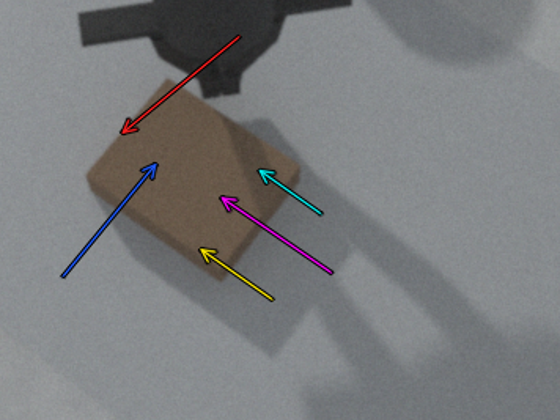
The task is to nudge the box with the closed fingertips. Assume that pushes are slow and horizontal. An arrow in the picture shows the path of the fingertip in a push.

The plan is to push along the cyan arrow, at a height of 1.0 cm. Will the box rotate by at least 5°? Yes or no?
Yes
